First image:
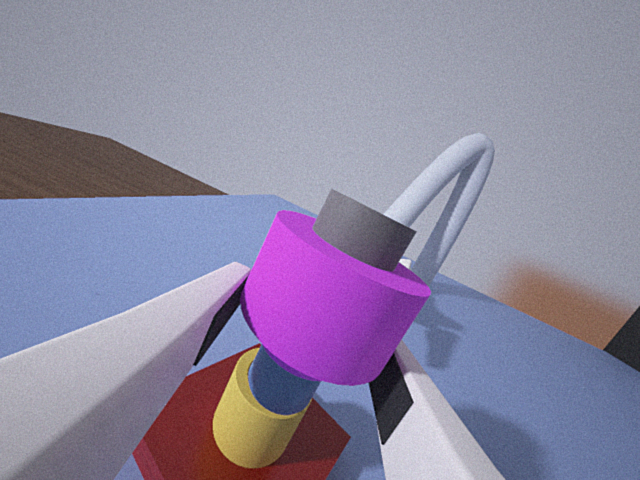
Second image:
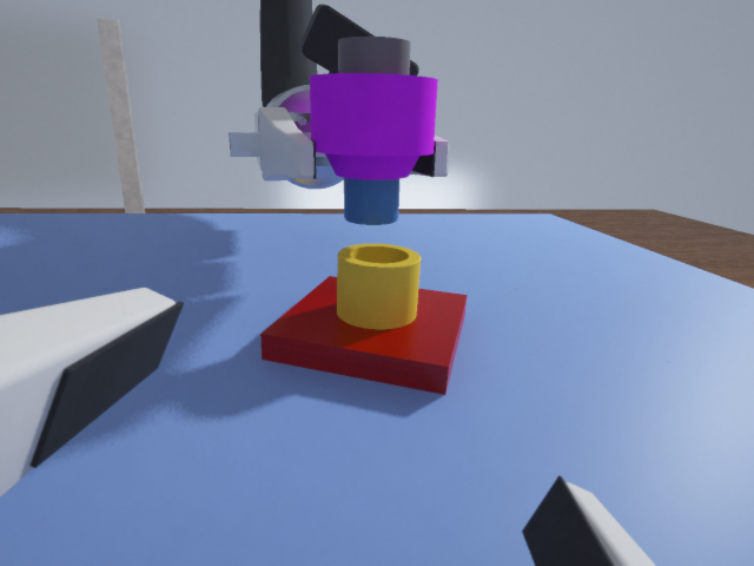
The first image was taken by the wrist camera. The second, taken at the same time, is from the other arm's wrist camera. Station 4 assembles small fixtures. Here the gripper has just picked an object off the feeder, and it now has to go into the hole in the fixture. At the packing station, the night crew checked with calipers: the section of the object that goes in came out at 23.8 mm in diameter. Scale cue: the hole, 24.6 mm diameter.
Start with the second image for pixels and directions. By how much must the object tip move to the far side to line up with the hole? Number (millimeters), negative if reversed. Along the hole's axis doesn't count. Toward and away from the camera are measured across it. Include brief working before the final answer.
The second image: leading end at [371, 219], hole at [379, 254]
The first image: leading end at [279, 383], hole at [275, 377]
Let g be the gap along the axis, d the offset away from the second image's camera, and s the offset to the right in the second image
s ≈ -4.1 mm
In the second image it looks 15.0 mm out along the axis: 0.96 g + 0.28 d = 15.0
In the first image it looks -1.1 mm out along the axis: 0.74 g - 0.66 d + 0.09 s = -1.1
Solving: g = 11.5 mm, d = 14.0 mm
Answer: -14.0
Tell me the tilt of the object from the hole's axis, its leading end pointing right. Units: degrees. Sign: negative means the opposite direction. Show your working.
Leading end at [371, 219]
50 mm back along its center line: [373, 94]
If it were straight, that would be at [376, 94]
The difference has a component of 2.6 px left
At about 2.52 px/mm, that's 2.6 / 2.52 = 1.0 mm
Its upper end leans asin(1.0 / 50) = 1° that way, so its leading end points right
Answer: 1
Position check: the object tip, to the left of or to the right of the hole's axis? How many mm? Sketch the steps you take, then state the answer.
Leading end at [371, 219], hole at [379, 254]
Gap along the axis ≈ 11.5 mm
Pushed straight in, it lands at [370, 244]
Its miss has a component of 9.6 px left
Scale that way ≈ 2.33 px/mm
Offset = 9.6 / 2.33 = 4.1 mm
Answer: left, 4.1 mm
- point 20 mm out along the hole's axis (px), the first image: [294, 339]
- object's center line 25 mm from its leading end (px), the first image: [309, 327]
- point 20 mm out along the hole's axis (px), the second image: [381, 206]
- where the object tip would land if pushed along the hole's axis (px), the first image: [267, 407]
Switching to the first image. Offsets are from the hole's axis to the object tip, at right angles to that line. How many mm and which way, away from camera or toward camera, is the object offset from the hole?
14.4 mm toward the camera.
